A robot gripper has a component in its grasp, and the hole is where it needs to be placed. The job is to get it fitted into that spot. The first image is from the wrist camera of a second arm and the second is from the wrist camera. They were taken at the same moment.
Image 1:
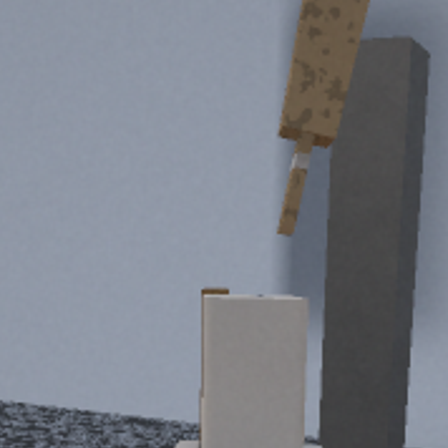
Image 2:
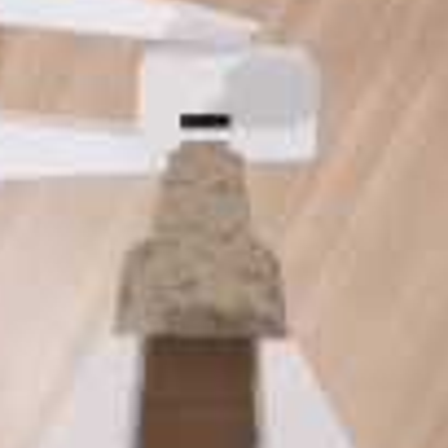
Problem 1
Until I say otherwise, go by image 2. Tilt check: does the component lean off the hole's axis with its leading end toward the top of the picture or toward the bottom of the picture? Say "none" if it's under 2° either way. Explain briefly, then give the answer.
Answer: Leading end at (205, 146)
50 mm back along its center line: (201, 294)
If it were straight, that would be at (201, 204)
The difference has a component of 92.2 px toward the bottom of the picture
At about 9.79 px/mm, that's 92.2 / 9.79 = 9.4 mm
Its back end leans asin(9.4 / 50) = 11° that way, so its leading end points toward the top of the picture
=> up
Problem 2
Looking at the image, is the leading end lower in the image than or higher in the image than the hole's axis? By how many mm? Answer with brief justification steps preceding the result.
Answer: Leading end at (205, 146), hole at (206, 121)
Gap along the axis ≈ 8.5 mm
Pushed straight in, it lands at (206, 139)
Its miss has a component of 17.6 px toward the bottom of the picture
Scale that way ≈ 7.45 px/mm
Offset = 17.6 / 7.45 = 2.4 mm
=> lower, 2.4 mm
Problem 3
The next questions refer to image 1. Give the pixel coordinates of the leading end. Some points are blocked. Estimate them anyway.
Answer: (285, 233)
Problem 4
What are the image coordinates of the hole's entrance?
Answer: (266, 296)
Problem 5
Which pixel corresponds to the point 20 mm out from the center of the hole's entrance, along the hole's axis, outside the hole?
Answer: (269, 143)
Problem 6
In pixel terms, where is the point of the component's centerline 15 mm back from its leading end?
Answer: (309, 119)
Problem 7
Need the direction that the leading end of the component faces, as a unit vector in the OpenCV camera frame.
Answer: [-0.21, 0.96, 0.17]
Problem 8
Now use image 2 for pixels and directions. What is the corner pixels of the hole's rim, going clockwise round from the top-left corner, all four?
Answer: (180, 113), (231, 114), (231, 130), (180, 128)
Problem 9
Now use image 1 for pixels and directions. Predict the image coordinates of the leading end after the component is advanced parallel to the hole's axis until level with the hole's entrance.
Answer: (283, 297)
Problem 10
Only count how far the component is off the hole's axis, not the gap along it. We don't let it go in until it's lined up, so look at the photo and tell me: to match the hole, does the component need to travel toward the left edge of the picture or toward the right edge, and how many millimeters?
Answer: Toward the left edge, 2.3 mm
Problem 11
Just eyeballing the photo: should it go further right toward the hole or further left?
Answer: It should go further left.
